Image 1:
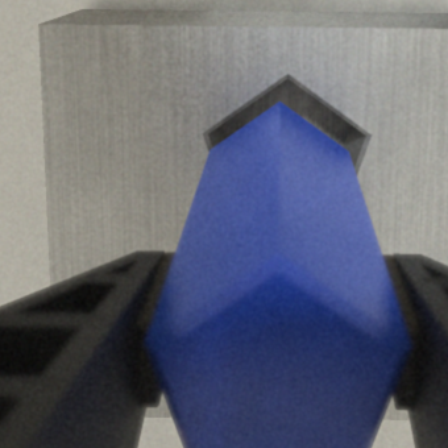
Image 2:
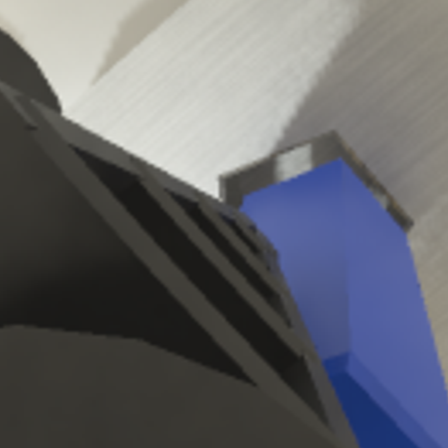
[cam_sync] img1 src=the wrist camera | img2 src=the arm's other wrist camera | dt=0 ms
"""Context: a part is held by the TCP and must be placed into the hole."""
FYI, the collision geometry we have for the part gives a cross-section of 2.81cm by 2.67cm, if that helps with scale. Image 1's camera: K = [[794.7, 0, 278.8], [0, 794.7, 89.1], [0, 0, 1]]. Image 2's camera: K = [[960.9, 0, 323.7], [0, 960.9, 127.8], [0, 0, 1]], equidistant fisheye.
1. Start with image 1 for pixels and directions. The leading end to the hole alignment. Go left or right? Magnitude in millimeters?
2 mm right

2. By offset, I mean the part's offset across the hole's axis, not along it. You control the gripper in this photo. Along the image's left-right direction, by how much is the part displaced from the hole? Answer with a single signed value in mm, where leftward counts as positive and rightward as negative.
+2 mm

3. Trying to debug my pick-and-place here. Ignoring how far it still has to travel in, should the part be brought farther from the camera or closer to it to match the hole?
Closer
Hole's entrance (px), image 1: (286, 160)
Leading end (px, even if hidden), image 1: (279, 170)
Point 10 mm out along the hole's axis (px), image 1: (287, 174)
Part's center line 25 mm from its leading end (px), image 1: (278, 211)
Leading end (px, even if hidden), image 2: (319, 238)
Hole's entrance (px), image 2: (308, 230)
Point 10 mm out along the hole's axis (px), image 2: (307, 247)
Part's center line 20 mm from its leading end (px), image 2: (318, 277)
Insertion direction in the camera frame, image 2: [0.01, -0.18, 0.98]
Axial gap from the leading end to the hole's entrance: 3 mm
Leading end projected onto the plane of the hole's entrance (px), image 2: (319, 233)
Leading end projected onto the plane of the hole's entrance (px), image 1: (279, 166)
